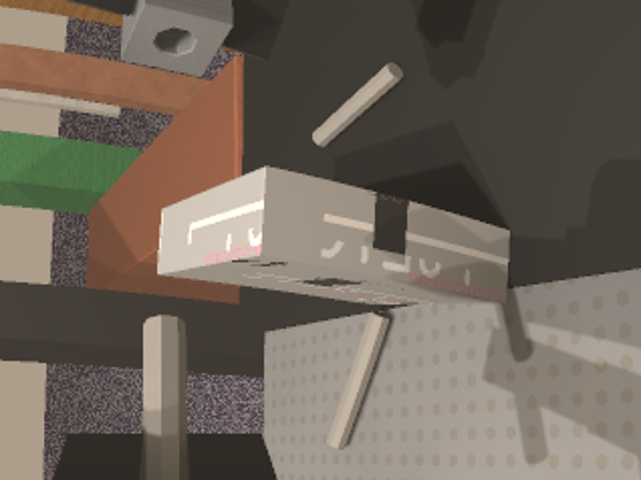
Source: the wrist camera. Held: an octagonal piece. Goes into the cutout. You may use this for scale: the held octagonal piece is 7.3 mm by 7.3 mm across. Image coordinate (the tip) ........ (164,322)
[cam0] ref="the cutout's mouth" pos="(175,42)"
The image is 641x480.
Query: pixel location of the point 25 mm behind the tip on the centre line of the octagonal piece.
(164,453)
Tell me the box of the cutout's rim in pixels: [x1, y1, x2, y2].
[155, 29, 194, 54]
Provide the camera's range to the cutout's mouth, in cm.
16.9 cm
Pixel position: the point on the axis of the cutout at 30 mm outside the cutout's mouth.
(173,149)
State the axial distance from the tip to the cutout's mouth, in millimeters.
66.6 mm
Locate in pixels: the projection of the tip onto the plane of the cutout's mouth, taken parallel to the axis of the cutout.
(169,50)
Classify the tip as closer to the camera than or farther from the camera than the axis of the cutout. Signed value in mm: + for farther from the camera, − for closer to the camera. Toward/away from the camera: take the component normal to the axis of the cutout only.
3.0
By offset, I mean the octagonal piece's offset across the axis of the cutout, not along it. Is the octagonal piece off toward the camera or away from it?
away
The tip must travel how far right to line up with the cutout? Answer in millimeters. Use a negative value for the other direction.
1.3
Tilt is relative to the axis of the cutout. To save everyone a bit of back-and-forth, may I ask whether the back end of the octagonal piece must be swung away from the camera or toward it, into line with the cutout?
Away
